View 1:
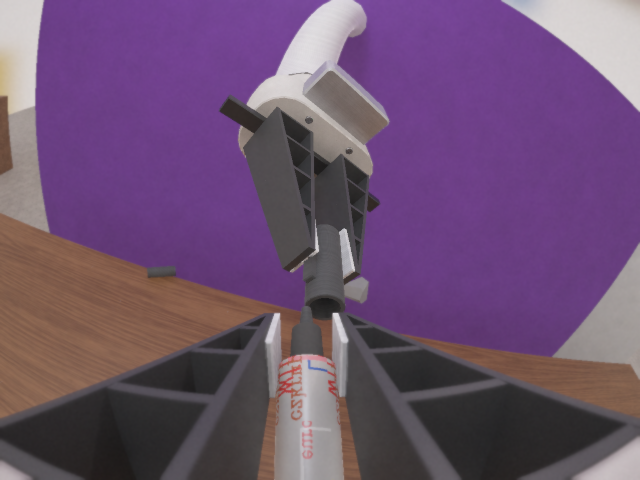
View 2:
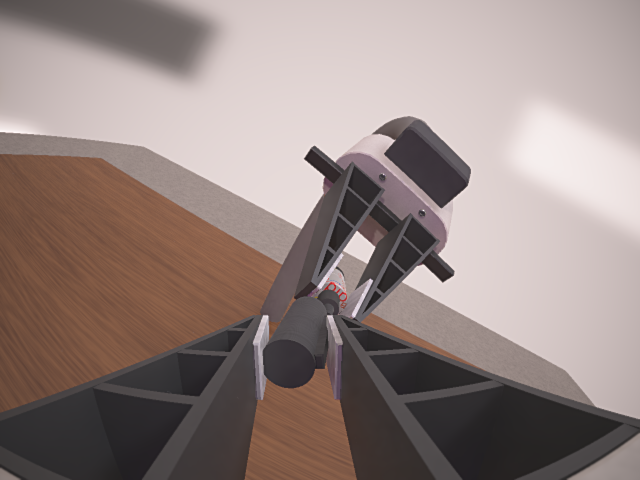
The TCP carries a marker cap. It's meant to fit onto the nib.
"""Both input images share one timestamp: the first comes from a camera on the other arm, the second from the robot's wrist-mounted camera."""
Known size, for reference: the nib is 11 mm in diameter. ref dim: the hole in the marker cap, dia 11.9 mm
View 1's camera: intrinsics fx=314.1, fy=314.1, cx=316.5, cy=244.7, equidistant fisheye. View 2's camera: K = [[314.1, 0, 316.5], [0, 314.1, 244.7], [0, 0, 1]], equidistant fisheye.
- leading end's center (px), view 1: (324, 308)
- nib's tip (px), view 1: (306, 308)
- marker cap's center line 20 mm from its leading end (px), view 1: (324, 271)
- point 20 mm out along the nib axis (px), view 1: (305, 269)
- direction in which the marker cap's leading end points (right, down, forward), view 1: [-0.01, 0.63, -0.78]
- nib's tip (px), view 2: (327, 316)
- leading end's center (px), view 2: (308, 314)
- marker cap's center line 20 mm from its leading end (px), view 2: (300, 333)
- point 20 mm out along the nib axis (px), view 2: (325, 335)
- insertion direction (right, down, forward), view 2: [0.06, -0.11, 0.99]
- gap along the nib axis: 3 mm
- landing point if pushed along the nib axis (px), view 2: (308, 312)
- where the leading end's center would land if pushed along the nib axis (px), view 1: (325, 314)
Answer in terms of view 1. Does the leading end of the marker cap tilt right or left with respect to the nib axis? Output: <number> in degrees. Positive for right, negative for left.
-2.1
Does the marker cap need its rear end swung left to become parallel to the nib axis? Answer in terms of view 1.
yes
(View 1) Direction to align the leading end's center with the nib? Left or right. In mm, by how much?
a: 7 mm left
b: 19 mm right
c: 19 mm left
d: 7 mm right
a
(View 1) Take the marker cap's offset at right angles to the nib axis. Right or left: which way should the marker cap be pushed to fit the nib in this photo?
It should be pushed to the left.
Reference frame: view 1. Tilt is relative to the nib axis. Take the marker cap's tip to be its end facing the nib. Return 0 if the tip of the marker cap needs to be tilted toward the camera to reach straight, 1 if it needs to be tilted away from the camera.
1
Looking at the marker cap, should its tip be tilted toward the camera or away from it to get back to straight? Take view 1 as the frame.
away
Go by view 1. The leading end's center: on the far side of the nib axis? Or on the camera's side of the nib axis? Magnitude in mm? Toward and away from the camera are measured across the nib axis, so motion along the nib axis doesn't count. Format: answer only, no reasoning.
4 mm to the far side
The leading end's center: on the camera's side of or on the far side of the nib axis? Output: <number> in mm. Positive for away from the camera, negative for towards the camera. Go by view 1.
4
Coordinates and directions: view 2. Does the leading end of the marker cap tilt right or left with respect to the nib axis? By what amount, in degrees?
2.8° right
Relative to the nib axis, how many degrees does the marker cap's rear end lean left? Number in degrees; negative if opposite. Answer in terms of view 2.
2.8
